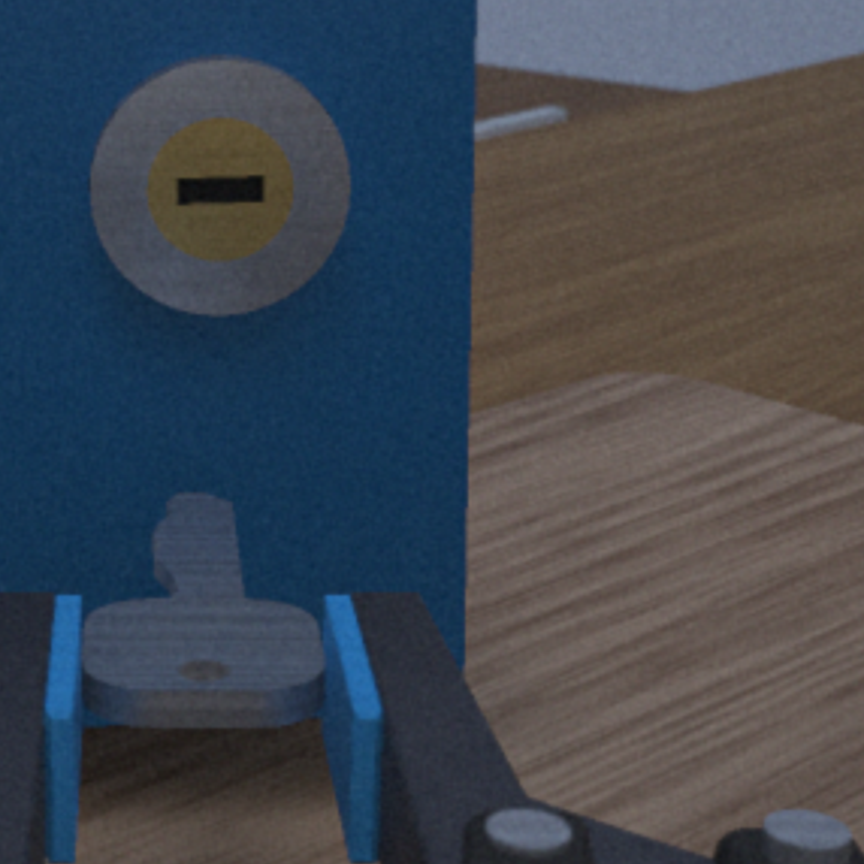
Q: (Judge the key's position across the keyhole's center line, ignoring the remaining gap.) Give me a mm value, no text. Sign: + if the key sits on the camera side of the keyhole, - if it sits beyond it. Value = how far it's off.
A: -28.4
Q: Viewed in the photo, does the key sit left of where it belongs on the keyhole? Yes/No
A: Yes
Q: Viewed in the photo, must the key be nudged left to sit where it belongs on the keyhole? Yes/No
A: No
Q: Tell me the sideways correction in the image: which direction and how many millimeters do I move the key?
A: Right, 8.1 mm
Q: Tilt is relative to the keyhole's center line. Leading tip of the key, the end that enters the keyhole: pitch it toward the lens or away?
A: Toward the lens
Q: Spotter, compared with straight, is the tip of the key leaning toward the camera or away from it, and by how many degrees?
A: Away from the camera, 3°
